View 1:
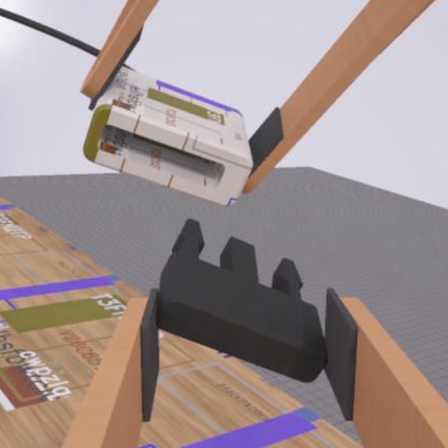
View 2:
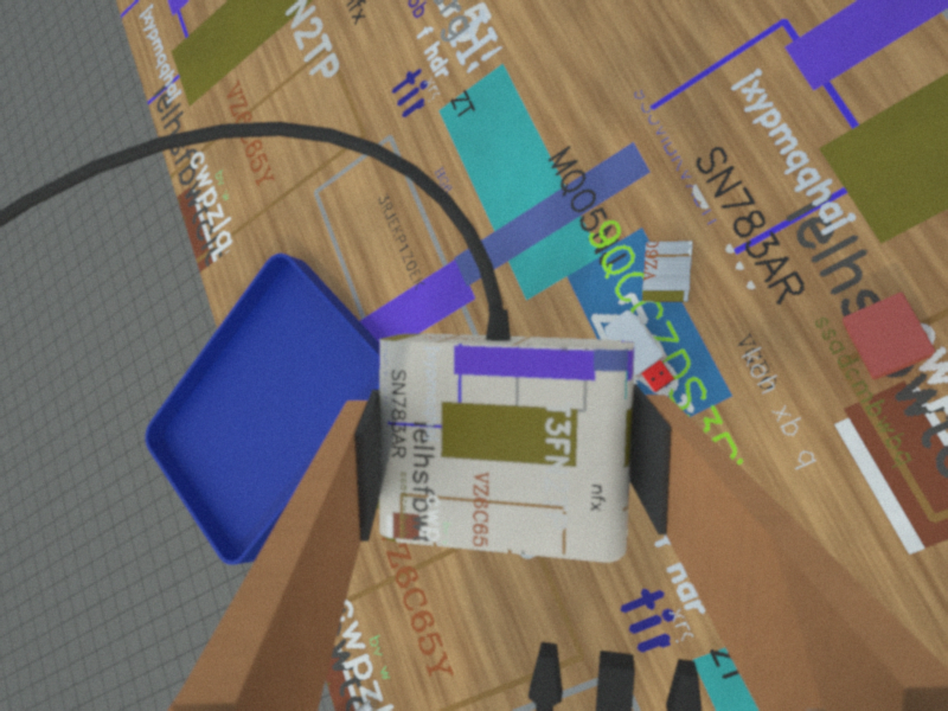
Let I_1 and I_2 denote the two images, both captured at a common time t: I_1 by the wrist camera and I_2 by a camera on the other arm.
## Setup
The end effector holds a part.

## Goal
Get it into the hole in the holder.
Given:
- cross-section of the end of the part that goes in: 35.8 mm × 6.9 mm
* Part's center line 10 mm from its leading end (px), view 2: (613, 704)
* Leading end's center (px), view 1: (237, 250)
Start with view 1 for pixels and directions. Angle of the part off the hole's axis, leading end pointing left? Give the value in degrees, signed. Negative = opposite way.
-2
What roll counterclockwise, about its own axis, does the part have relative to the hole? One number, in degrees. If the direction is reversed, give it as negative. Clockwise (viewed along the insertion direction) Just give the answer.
-4
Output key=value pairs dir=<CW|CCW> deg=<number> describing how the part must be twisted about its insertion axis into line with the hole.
dir=CCW deg=4
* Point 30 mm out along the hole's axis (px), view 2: (492, 677)
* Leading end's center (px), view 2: (617, 658)
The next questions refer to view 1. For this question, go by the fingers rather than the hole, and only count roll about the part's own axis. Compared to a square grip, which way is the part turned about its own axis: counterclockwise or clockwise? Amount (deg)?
25 degrees clockwise
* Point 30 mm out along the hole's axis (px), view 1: (159, 203)
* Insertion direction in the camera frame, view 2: [0.01, -0.99, -0.11]
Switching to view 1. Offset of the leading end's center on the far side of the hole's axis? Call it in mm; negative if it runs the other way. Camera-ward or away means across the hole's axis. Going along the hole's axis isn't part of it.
17
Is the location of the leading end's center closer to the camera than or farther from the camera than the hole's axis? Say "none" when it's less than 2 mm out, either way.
Farther
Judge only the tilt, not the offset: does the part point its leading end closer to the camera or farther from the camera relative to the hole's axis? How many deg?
1 degree farther
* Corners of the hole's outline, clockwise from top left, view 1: (104, 122), (227, 165), (216, 189), (96, 148)
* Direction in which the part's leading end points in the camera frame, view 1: [-0.02, -0.50, 0.87]
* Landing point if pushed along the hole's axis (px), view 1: (231, 206)
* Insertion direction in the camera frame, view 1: [-0.05, -0.52, 0.86]
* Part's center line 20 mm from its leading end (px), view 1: (239, 289)
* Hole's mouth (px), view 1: (162, 157)
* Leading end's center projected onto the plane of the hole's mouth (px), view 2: (621, 535)
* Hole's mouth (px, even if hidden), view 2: (494, 536)
